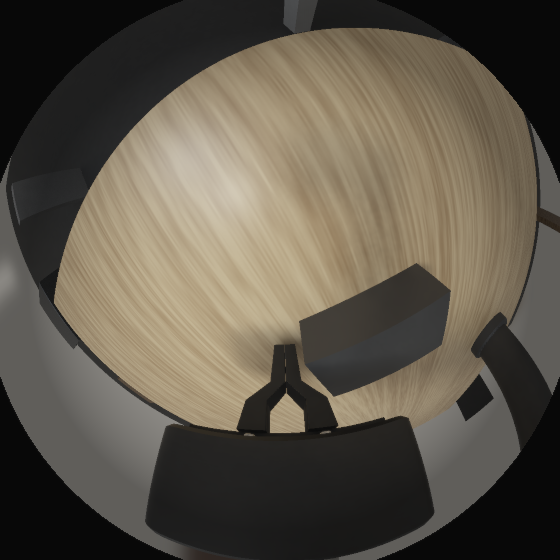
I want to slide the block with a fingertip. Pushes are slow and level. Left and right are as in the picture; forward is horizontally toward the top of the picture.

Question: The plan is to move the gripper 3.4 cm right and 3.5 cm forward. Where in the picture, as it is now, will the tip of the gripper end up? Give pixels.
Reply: (339, 315)

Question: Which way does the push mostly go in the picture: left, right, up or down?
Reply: right

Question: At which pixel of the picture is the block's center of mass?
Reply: (378, 336)

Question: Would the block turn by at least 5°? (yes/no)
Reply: yes
